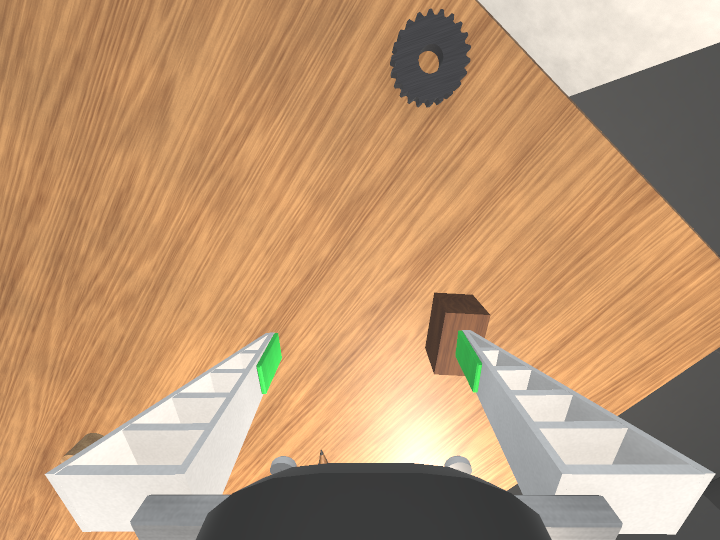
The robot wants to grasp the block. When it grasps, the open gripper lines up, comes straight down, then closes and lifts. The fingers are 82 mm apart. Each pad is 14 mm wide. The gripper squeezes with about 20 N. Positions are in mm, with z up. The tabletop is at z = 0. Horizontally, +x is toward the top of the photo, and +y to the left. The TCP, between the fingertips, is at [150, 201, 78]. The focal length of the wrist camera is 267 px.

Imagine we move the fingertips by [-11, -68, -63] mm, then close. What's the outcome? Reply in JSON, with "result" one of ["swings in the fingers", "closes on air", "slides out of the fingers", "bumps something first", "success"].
{"result": "success"}

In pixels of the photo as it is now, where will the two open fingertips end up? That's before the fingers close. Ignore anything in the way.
[405, 303] and [524, 302]

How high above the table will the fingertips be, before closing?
16 mm

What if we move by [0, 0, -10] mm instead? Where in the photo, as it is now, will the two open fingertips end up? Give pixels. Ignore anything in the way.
[286, 333] and [449, 331]

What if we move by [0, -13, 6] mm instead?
[304, 353] and [489, 351]

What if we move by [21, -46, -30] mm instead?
[376, 279] and [528, 276]

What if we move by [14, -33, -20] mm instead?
[352, 300] and [512, 297]
